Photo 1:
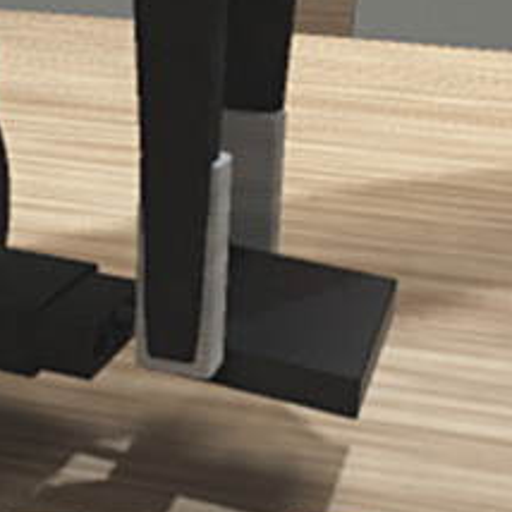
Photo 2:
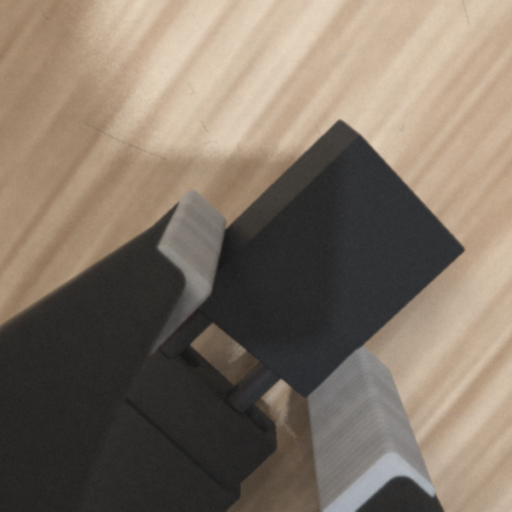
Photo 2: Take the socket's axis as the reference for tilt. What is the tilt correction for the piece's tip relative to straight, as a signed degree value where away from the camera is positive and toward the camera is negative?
+2.1°
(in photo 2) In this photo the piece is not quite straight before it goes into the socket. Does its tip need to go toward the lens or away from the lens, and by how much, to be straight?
Away from the lens, 2.1°
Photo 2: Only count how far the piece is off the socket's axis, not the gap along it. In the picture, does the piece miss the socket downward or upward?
It misses upward in the picture.
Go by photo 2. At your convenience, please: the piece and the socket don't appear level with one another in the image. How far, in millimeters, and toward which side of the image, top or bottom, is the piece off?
Toward the top, 4.3 mm
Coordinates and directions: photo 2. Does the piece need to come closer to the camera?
No.
